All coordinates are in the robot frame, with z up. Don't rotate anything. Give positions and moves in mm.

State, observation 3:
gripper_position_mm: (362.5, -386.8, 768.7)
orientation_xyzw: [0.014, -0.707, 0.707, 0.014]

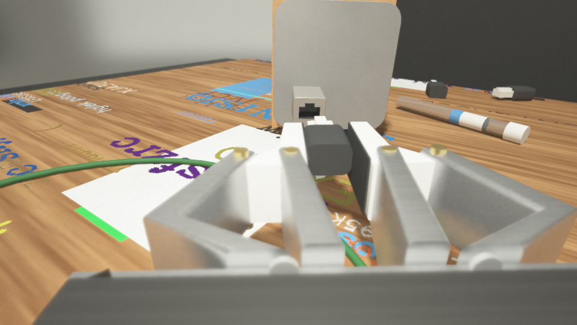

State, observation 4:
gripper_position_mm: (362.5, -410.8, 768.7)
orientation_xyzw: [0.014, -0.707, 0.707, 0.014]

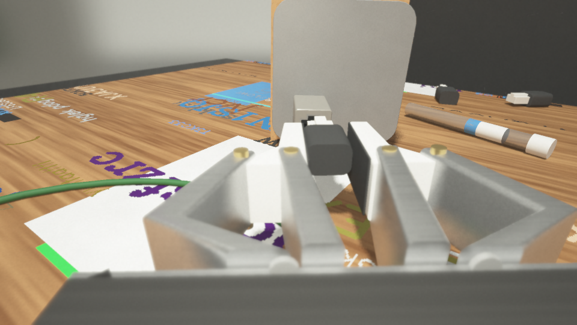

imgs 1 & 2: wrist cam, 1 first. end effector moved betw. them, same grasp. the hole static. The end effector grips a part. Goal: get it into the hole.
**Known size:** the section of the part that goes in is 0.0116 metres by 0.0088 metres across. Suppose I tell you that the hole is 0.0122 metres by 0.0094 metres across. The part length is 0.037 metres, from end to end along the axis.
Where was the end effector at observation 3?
(362.5, -386.8, 768.7)
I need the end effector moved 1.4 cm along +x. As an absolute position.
(376.5, -410.8, 768.7)
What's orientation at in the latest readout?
[0.014, -0.707, 0.707, 0.014]
